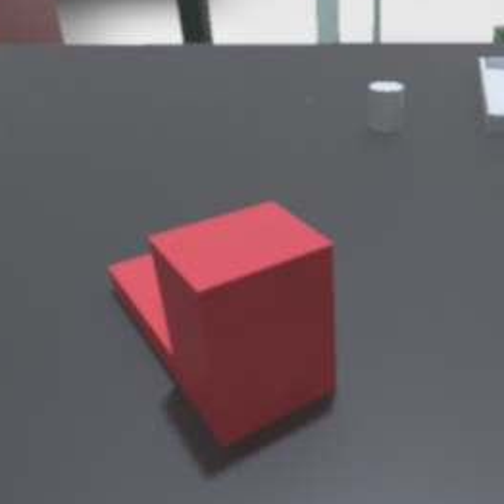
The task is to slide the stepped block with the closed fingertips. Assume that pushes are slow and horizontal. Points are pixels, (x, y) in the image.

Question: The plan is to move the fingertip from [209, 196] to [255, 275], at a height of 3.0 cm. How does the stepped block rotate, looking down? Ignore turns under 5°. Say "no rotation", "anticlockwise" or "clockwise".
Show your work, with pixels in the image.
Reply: In the image, it goes mostly down.
The center of mass is at [230, 311]. Projected to the push's height, it's at [225, 276].
The push's line passes right of the center of mass.
Pushing down, right of the center of mass, turns it clockwise.
Answer: clockwise
